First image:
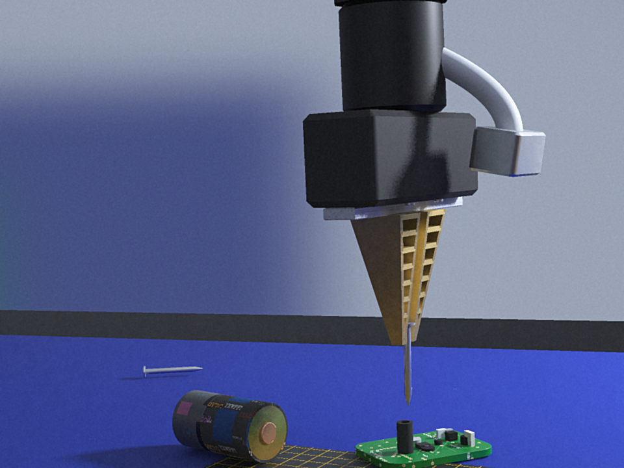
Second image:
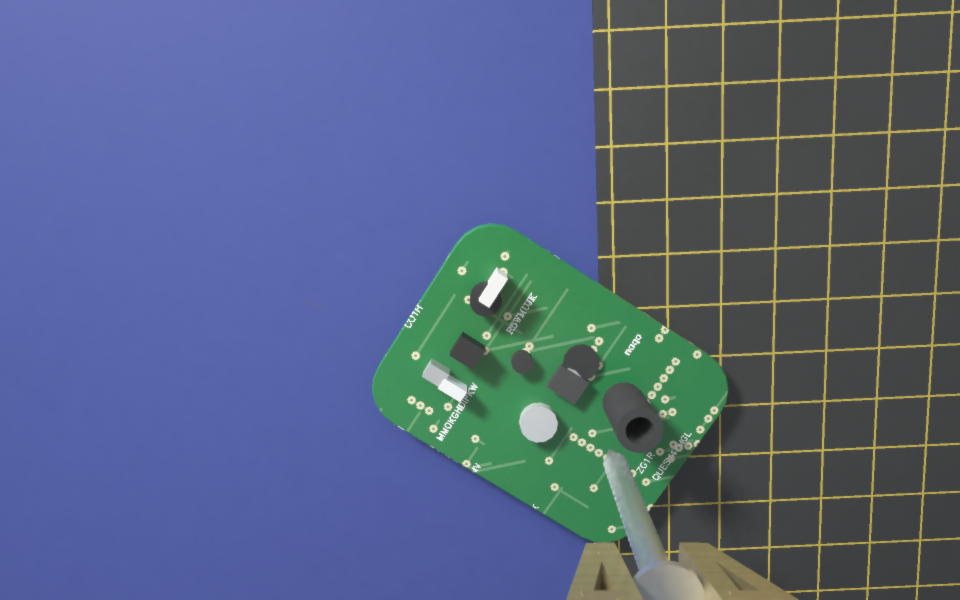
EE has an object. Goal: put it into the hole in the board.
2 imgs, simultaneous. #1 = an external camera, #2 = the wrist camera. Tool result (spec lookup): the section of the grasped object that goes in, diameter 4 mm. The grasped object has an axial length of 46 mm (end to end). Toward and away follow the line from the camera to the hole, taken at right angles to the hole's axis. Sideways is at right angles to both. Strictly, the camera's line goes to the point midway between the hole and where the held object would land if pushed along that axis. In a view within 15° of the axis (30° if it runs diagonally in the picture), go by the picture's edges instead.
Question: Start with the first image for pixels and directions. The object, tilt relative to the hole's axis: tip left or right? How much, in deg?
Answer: left, 1 degree
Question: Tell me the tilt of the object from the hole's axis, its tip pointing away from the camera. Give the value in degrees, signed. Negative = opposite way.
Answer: -1
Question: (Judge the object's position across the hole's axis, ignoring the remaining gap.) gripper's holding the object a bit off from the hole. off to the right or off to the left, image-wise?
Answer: to the right
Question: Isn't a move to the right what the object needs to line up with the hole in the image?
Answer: No
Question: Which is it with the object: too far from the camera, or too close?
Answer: Too far from the camera, 6.5 mm.
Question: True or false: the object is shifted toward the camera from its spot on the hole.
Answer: False
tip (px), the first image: (408, 405)
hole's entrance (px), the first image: (404, 421)
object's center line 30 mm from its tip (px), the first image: (407, 351)
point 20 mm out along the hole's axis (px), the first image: (403, 385)
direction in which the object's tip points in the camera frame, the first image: [0.02, 1.00, 0.05]
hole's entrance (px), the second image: (639, 430)
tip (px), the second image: (610, 450)
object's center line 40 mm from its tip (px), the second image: (656, 572)
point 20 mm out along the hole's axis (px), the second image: (665, 475)
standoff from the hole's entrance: 7.2 mm
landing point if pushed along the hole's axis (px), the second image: (603, 435)
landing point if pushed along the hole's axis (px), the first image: (408, 418)
